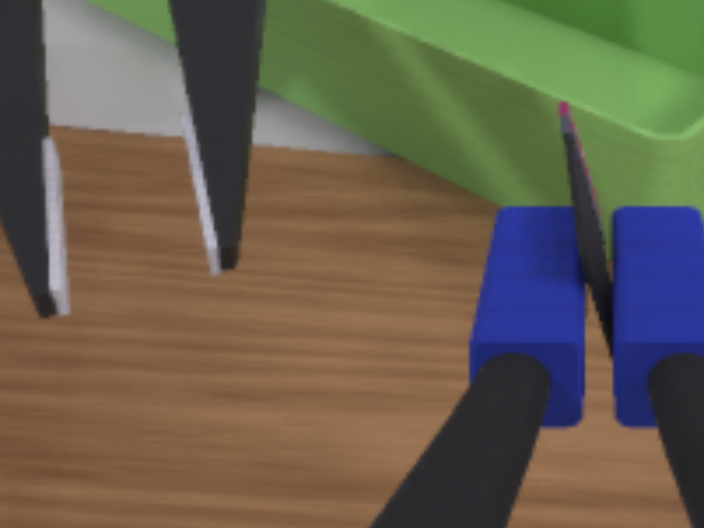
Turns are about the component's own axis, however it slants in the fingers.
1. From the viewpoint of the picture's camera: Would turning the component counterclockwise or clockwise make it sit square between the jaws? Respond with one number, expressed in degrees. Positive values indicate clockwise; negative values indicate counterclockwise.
16
